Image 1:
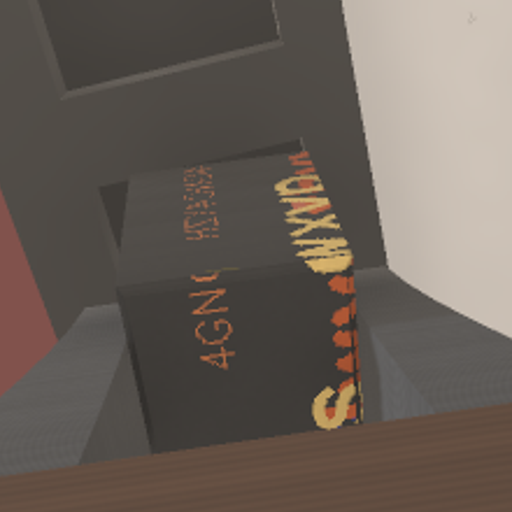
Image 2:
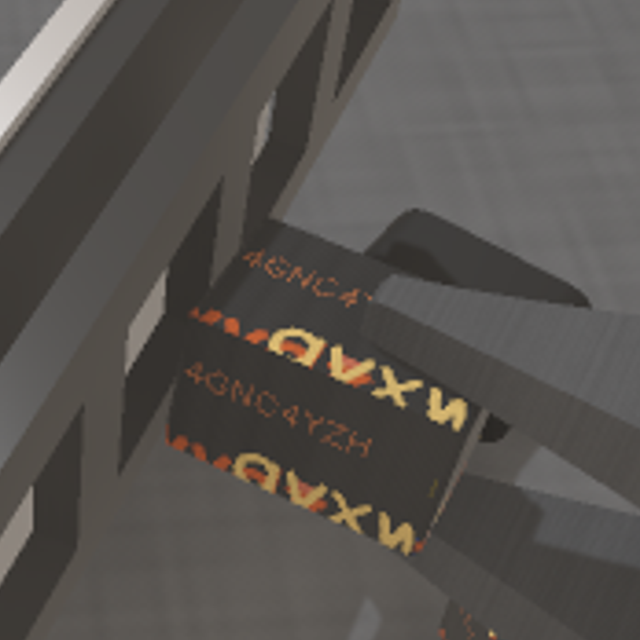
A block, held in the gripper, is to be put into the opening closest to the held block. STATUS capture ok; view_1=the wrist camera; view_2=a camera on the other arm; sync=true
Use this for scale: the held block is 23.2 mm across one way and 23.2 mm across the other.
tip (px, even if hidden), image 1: (230, 242)
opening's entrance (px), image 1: (222, 264)
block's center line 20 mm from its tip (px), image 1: (239, 307)
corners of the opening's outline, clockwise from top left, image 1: (89, 189), (302, 138), (342, 333), (150, 377)
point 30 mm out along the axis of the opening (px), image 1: (223, 357)
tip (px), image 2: (212, 328)
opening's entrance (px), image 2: (170, 328)
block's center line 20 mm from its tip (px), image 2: (353, 389)
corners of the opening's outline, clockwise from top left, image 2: (224, 173), (204, 328), (117, 479), (128, 329)
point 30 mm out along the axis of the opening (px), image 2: (392, 408)
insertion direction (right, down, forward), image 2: [-0.90, -0.35, 0.28]
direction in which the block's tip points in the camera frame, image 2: [-0.87, -0.40, 0.30]
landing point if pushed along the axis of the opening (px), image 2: (181, 317)
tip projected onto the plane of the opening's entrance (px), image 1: (229, 232)
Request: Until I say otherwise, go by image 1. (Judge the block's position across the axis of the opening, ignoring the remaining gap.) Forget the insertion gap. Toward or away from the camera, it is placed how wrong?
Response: Too much toward the camera
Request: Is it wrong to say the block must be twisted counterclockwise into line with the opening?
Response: No
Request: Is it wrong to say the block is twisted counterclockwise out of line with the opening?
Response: Yes
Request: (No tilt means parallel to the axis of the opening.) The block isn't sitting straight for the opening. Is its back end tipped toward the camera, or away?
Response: Away
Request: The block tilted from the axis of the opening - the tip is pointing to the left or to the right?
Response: left
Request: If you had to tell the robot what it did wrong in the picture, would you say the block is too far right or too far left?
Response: I'd say it's too far right.
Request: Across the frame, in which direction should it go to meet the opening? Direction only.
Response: left
